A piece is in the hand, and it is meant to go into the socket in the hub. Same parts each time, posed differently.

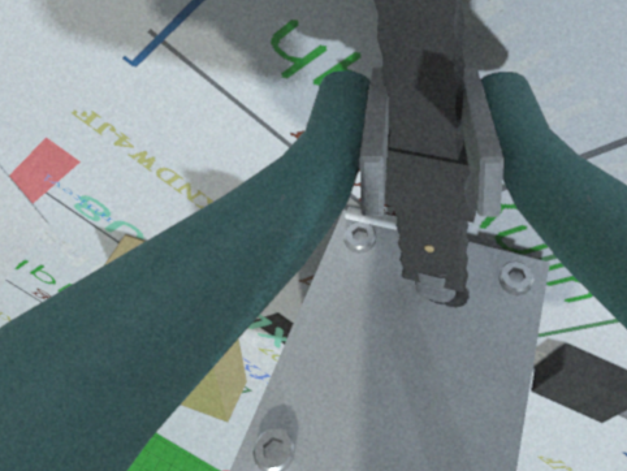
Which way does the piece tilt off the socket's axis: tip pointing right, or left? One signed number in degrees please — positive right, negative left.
+4

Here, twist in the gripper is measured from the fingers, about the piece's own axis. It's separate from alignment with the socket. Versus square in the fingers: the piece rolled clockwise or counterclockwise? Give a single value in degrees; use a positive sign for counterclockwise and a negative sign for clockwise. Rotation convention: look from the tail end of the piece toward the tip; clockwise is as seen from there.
-17
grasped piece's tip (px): (435, 289)

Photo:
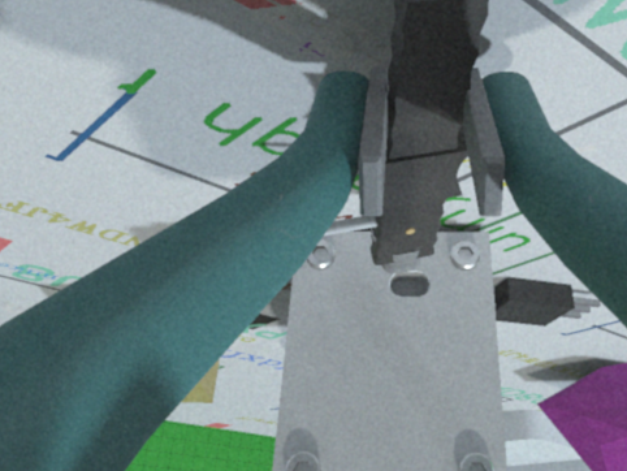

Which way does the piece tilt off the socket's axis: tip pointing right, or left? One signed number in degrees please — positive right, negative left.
-4

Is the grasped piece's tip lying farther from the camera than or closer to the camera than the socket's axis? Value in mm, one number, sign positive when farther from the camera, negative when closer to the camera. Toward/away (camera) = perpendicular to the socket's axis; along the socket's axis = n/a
-0.8

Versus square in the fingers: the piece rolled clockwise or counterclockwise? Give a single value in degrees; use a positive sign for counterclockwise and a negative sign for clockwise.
+14
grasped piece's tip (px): (400, 261)

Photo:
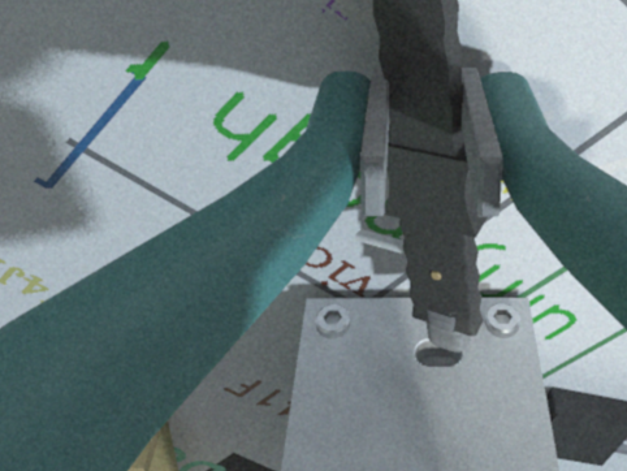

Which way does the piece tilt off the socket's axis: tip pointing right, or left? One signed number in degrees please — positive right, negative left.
+5

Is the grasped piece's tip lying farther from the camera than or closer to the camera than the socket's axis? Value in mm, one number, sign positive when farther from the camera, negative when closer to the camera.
-0.7

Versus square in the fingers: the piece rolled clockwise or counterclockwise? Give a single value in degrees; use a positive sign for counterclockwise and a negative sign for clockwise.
-26
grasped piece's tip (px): (449, 338)

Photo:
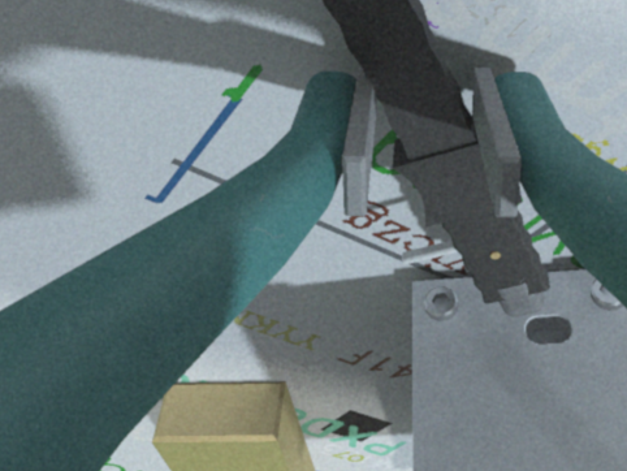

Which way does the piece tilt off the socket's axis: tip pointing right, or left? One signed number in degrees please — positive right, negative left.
+16

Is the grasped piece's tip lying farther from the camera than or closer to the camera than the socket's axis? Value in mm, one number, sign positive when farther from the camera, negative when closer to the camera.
+0.5

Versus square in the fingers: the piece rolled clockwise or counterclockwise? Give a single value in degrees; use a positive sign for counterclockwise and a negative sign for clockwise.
-2
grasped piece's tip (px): (524, 304)

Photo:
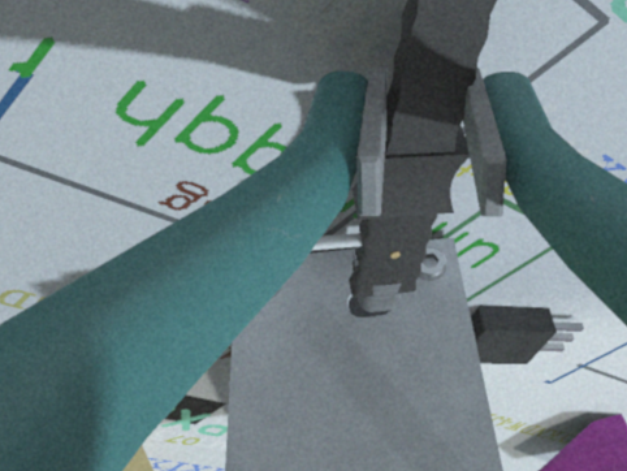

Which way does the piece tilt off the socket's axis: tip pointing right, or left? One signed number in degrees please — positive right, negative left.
-9

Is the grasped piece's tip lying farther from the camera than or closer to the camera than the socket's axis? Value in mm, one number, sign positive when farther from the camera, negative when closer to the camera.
-0.2

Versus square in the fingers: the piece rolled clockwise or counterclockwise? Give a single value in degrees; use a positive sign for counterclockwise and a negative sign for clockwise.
+13
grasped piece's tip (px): (378, 300)

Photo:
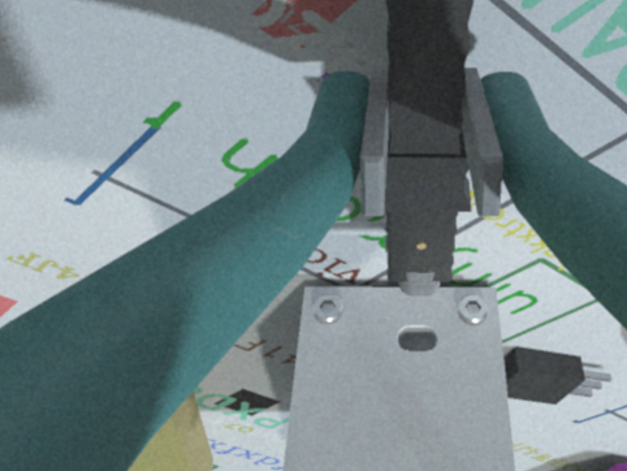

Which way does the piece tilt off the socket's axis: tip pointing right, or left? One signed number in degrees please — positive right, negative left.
0

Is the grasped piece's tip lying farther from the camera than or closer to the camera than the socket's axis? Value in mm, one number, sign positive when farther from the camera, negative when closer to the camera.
0.0

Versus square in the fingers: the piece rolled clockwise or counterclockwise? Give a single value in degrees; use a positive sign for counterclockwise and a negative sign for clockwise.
0
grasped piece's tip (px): (419, 285)

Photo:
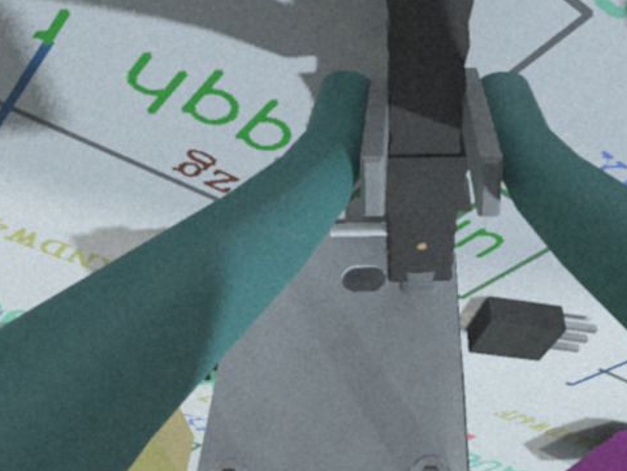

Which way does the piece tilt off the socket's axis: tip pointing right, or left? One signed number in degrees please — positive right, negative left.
-3

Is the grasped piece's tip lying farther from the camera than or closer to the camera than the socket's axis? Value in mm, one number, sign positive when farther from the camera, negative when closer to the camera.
-3.2

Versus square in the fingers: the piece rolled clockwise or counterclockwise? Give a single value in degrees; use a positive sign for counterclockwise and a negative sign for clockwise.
+2
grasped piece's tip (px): (419, 285)

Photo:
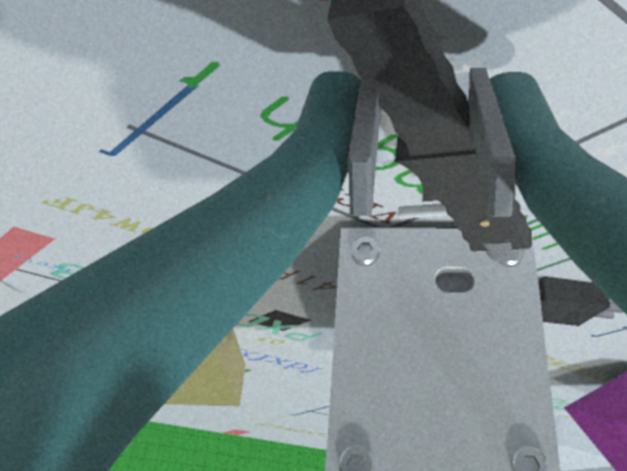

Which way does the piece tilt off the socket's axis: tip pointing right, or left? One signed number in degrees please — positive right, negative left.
+19

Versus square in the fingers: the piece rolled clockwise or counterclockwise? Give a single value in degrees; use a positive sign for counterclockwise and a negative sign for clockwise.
-6
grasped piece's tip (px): (506, 250)
